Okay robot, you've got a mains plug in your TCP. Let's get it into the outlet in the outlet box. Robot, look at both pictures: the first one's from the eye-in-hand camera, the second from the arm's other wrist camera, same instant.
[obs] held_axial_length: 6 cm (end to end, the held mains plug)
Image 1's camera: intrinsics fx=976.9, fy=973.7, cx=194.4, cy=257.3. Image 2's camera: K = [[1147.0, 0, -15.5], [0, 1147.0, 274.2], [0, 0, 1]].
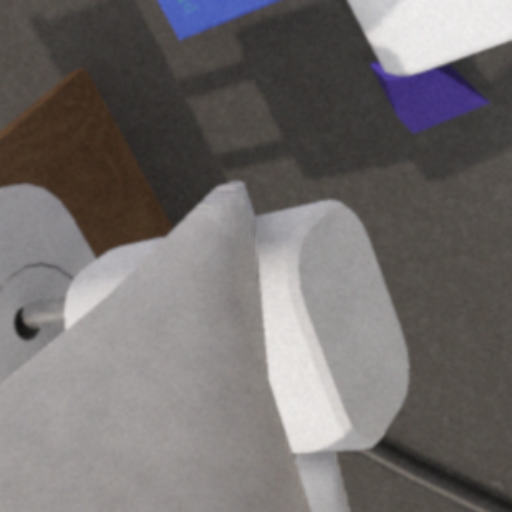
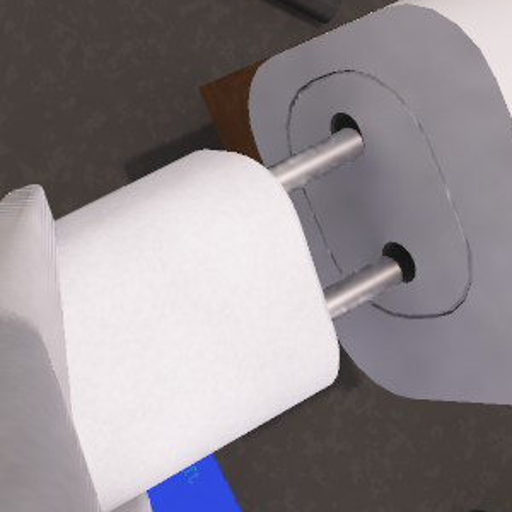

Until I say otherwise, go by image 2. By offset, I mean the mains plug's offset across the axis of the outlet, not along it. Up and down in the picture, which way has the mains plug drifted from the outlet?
Down
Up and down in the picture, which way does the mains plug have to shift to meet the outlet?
Up
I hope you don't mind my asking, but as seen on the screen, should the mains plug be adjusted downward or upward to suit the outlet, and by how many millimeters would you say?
Upward, 1 mm
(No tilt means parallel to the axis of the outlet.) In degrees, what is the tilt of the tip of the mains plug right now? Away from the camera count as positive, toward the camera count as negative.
-4°
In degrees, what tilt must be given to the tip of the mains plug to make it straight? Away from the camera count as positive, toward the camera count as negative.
+4°
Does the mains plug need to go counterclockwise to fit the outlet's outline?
Yes
